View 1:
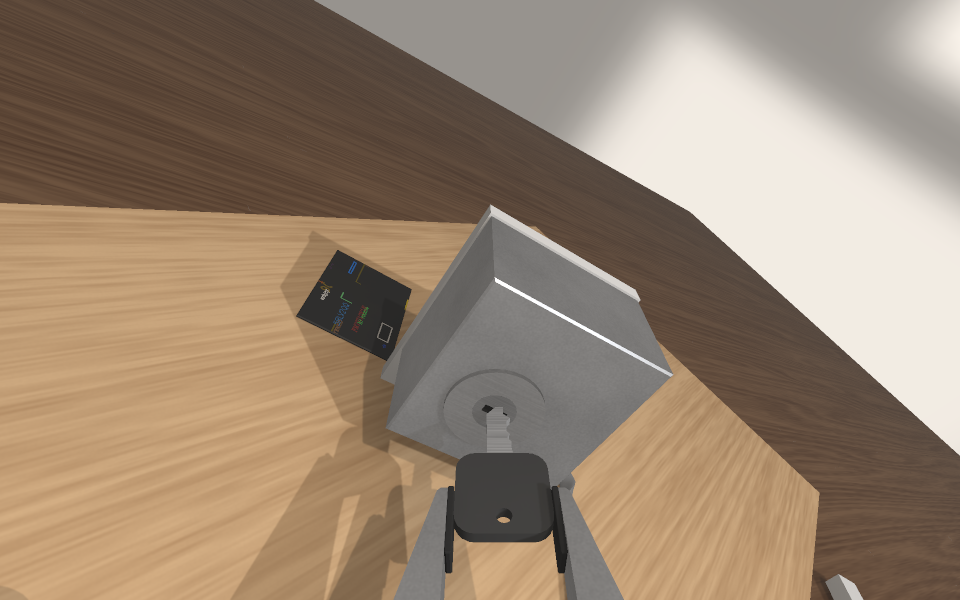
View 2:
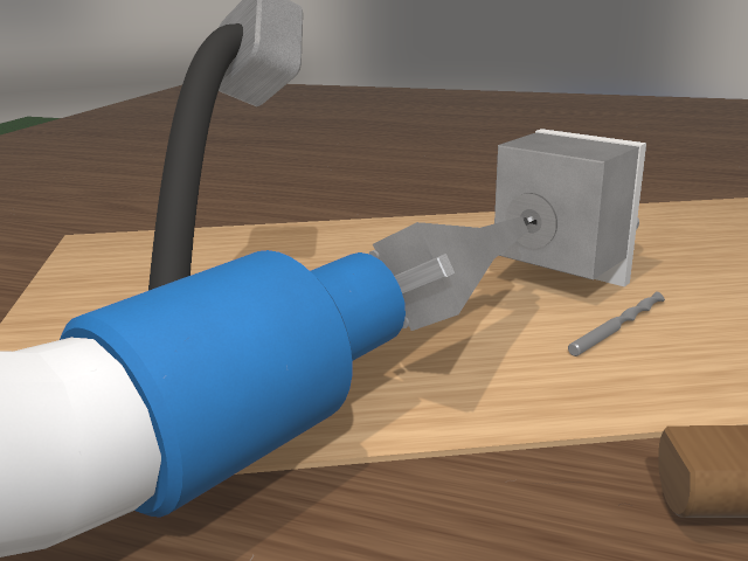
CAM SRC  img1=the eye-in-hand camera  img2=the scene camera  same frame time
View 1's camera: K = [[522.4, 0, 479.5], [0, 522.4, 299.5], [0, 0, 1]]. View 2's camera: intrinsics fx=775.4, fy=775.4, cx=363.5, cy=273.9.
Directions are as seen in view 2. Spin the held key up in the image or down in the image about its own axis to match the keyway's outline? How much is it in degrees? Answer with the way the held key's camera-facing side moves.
down, 32°
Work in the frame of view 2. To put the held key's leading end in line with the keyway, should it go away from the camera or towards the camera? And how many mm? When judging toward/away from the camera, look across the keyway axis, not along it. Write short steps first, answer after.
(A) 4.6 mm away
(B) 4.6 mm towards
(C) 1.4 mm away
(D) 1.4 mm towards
View 2: tip at (531, 218), keyway at (530, 221)
View 1: tip at (498, 410), keyway at (494, 412)
Let g be the gap along the axis, d the offset away from view 2's camera, and s the offset downward in view 2
s ≈ -1.0 mm
In view 2 it looks -1.1 mm out along the axis: 0.56 g + 0.83 d = -1.1
In view 1 it looks -0.6 mm out along the axis: 0.69 g + 0.72 s = -0.6
Solving: g = 0.2 mm, d = -1.4 mm
Final answer: C
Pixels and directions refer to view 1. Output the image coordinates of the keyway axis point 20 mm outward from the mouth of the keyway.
(496, 464)
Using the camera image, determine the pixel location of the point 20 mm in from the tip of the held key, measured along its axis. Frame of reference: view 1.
(501, 462)
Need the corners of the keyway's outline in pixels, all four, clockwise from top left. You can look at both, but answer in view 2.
(524, 217), (537, 220), (536, 224), (524, 222)
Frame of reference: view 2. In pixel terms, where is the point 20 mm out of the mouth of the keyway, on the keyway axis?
(511, 230)
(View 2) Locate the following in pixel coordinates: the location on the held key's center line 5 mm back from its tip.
(526, 220)
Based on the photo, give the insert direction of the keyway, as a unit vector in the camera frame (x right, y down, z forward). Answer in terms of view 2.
[0.66, -0.29, 0.69]
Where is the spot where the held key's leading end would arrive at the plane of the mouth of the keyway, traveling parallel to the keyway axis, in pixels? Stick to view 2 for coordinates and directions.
(531, 218)
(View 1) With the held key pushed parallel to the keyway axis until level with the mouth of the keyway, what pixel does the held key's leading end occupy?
(498, 409)
